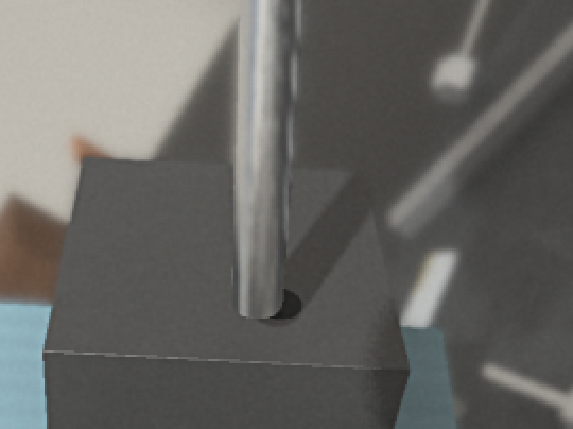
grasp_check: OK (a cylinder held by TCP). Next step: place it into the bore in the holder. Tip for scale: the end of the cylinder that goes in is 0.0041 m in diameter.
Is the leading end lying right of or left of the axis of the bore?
left
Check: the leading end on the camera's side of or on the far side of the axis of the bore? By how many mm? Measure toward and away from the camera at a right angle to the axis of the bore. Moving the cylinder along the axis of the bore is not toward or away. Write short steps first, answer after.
Leading end at [256, 301], bore at [277, 303]
Gap along the axis ≈ 4.1 mm
Pushed straight in, it lands at [251, 339]
Its miss has a component of 40.0 px towards the camera
Scale that way ≈ 7.8 px/mm
Offset = 40.0 / 7.8 = 5.1 mm
So: camera's side, 5.1 mm
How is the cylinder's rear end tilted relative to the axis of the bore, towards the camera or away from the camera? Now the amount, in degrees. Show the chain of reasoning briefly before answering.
If it were straight, the cylinder would be seen about 50° from end-on
It's seen about 49° from end-on
Its rear end leans 50 - 49 = 1° towards the camera, so its leading end points away from the camera
So: towards, 1 deg
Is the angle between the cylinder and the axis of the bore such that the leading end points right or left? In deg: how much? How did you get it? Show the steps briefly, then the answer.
Leading end at [256, 301]
20 mm back along its center line: [268, 70]
If it were straight, that would be at [288, 67]
The difference has a component of 19.0 px left
At about 15.37 px/mm, that's 19.0 / 15.37 = 1.2 mm
Its rear end leans asin(1.2 / 20) = 3° that way, so its leading end points right
So: right, 3 deg
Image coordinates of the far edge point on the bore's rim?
[279, 287]
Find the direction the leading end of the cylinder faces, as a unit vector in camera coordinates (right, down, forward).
[0.00, 0.75, 0.66]
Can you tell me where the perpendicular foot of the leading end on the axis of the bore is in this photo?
[283, 265]
